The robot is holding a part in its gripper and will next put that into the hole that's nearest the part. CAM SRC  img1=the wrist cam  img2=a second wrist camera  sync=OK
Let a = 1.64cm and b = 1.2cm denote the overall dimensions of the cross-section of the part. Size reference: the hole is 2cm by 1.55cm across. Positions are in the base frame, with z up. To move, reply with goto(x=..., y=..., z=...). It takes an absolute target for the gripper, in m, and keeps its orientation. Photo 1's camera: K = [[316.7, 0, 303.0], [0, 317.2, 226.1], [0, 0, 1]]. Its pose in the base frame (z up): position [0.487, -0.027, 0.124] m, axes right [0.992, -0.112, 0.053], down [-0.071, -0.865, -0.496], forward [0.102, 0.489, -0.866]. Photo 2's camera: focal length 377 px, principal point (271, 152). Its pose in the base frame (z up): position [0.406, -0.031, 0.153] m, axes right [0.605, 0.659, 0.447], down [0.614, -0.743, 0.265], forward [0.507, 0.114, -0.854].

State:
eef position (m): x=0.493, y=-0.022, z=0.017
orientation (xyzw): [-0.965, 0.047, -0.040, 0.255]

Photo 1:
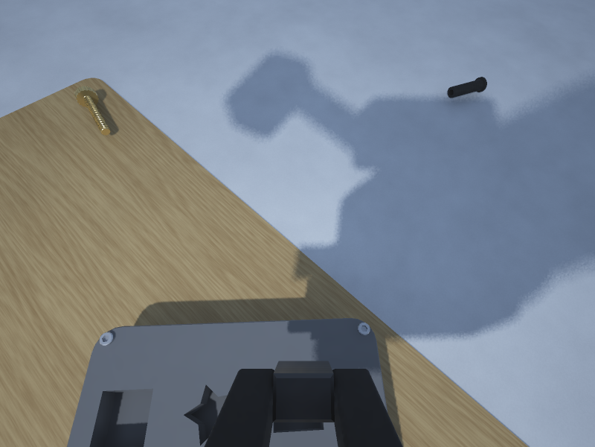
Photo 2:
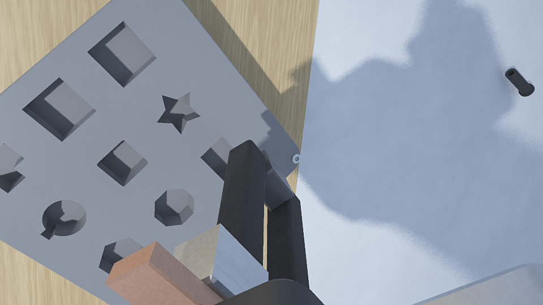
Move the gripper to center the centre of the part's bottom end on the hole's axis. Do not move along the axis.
goto(x=0.492, y=-0.030, z=0.017)
